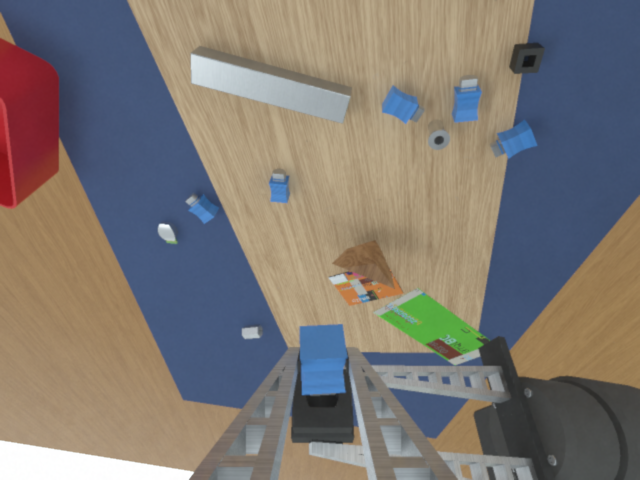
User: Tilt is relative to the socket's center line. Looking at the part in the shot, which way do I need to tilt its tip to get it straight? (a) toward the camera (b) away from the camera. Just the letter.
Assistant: b
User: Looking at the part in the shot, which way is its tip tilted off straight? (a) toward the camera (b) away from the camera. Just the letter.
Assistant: a
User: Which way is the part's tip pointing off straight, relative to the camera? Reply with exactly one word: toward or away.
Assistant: toward
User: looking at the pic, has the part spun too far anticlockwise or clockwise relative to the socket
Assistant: anticlockwise
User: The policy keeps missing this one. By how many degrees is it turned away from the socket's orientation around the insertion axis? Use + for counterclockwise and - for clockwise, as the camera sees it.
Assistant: 4°
